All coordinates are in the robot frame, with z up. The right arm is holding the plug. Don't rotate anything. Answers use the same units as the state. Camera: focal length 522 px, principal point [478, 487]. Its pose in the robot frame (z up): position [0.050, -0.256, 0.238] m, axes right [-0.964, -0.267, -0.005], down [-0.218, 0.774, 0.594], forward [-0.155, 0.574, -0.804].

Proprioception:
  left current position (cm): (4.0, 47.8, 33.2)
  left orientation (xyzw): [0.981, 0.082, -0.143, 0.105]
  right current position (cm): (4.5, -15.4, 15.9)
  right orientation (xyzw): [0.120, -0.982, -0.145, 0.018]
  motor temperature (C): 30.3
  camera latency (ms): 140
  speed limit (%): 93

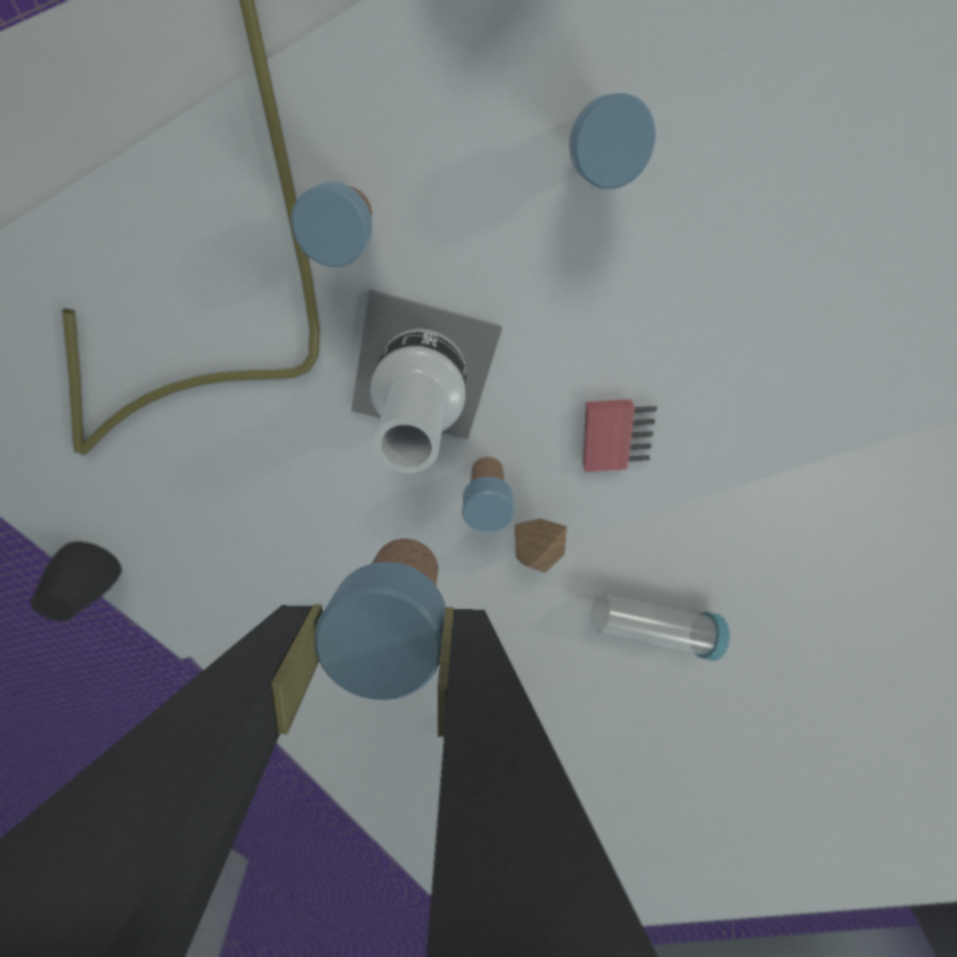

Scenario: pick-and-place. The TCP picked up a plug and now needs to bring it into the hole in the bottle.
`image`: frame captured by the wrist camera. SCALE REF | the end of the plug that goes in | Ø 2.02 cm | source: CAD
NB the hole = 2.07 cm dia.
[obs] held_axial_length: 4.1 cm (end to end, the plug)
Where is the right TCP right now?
(4.5, -15.4, 15.9)
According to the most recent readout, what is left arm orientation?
[0.981, 0.082, -0.143, 0.105]
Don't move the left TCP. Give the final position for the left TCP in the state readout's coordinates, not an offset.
(4.0, 47.8, 33.2)
